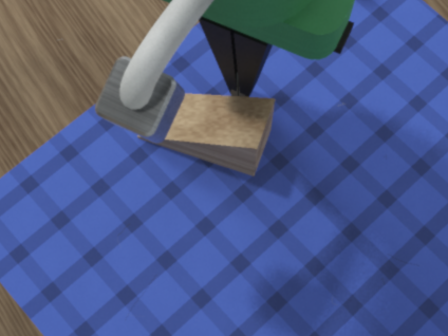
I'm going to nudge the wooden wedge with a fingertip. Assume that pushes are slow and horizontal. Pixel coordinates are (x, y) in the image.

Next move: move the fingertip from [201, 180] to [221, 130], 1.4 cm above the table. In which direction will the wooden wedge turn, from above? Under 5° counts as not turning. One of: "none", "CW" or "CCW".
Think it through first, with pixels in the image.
In the image, it goes mostly up.
The center of mass is at [221, 130].
The push's line passes through the center of mass.
Pushing up, through the center of mass, slides it with almost no turn.
Answer: none
